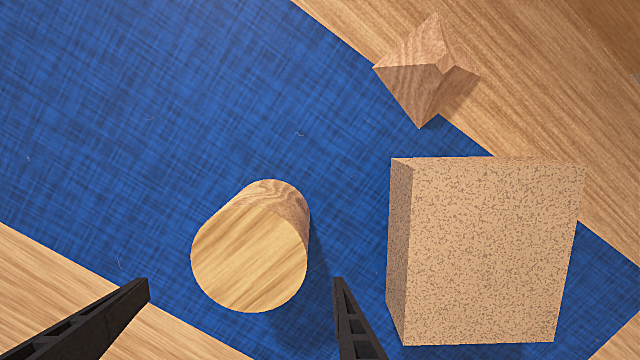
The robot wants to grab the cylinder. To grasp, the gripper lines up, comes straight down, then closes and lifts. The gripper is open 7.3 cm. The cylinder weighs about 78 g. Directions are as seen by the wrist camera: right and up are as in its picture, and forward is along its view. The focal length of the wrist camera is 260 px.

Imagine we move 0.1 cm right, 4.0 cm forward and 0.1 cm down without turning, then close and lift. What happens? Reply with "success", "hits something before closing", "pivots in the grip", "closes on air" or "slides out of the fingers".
success
